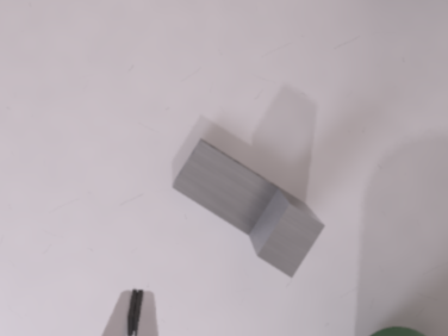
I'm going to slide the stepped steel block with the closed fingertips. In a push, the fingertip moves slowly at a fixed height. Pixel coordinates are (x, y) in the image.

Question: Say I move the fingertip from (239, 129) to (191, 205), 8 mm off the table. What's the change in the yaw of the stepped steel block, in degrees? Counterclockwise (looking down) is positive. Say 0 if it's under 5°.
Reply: 44
